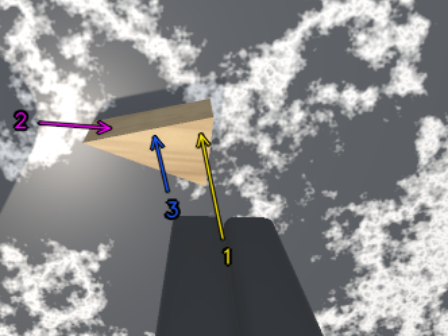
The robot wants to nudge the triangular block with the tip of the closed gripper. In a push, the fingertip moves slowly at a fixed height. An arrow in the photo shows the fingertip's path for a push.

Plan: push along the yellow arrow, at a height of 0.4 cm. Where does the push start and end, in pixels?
From (222, 238) to (201, 135)

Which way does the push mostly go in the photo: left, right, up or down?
up

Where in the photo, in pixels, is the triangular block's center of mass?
(168, 137)

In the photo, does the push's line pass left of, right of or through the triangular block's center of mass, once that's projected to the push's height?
Right of it

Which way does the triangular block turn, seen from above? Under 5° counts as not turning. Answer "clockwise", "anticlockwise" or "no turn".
anticlockwise
